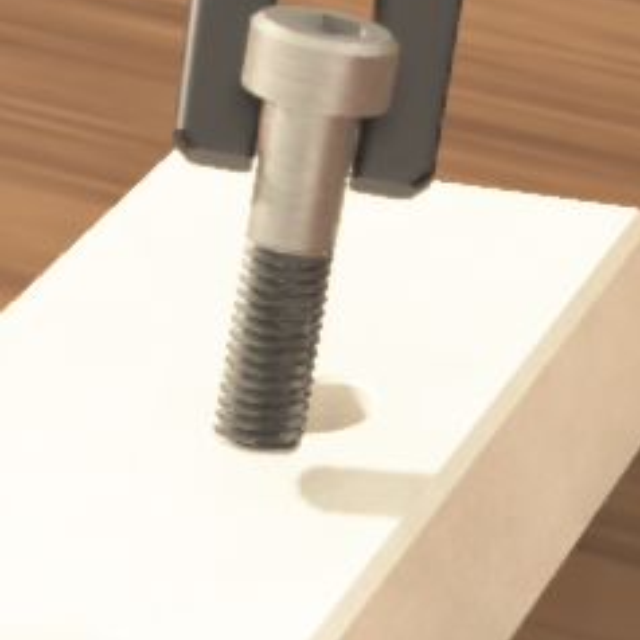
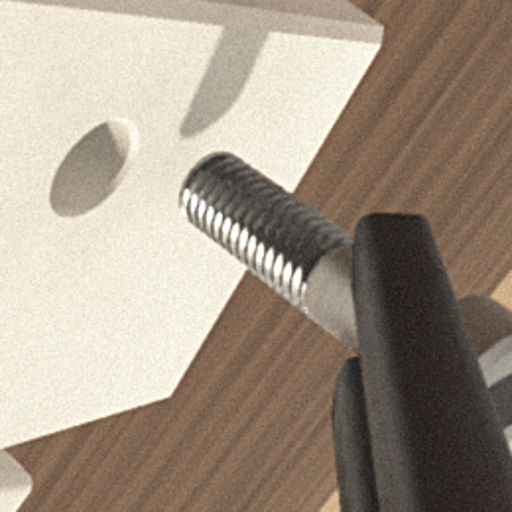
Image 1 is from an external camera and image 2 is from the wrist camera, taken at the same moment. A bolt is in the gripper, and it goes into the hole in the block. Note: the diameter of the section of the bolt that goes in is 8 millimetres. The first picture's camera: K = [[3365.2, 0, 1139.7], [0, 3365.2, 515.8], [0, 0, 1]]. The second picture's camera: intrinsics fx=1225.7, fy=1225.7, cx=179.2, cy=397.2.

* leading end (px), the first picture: (257, 440)
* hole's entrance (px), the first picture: (322, 404)
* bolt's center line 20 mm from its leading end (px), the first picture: (293, 227)
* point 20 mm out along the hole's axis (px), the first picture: (300, 211)
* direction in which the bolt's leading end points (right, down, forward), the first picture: [-0.24, 0.92, 0.32]
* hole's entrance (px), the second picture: (94, 169)
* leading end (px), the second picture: (210, 186)
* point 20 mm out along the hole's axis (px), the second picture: (255, 309)
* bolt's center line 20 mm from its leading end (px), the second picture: (347, 288)
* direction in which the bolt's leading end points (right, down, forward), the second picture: [-0.57, -0.54, 0.62]
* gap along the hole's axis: 3.9 mm
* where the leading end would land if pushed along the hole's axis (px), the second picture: (181, 163)
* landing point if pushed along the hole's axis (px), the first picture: (261, 478)
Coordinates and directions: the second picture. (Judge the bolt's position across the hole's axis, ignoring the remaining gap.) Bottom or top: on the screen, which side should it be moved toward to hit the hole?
bottom
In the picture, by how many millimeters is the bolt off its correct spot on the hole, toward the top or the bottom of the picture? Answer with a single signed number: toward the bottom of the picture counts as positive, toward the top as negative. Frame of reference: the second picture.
-5.6 mm
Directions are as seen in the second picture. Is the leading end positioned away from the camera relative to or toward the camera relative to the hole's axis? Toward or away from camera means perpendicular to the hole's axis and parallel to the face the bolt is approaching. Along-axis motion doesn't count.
away
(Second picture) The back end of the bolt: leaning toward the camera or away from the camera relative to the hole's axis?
toward
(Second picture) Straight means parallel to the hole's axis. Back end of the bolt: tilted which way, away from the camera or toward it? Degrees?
Toward the camera, 18°
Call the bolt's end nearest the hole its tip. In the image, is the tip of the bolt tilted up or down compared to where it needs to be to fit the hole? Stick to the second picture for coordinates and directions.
down
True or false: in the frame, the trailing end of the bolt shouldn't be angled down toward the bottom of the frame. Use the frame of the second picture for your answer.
False
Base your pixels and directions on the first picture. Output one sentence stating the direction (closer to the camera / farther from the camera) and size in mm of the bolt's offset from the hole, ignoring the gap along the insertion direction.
The bolt is 11.8 mm closer to the camera.
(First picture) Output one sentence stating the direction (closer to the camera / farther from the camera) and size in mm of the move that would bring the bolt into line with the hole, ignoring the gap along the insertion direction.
Move it 11.8 mm farther from the camera.
